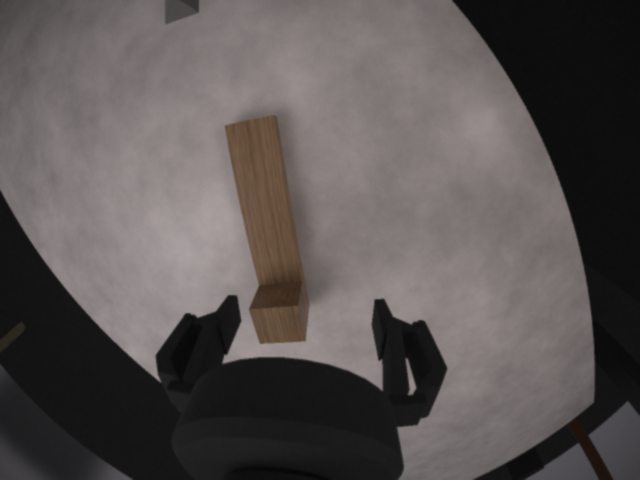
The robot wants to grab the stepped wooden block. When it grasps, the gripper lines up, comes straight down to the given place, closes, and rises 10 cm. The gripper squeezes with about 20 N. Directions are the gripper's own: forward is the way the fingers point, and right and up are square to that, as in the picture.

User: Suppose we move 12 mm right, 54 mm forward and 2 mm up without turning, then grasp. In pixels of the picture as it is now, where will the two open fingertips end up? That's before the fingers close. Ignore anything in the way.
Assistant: (272, 269) and (379, 270)

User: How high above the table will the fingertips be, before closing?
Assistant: 17 mm

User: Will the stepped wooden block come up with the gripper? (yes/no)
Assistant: no

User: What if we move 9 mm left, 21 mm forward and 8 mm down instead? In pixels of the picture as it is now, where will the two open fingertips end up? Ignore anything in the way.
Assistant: (237, 301) and (355, 304)

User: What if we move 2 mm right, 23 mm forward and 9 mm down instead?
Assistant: (252, 301) and (370, 303)
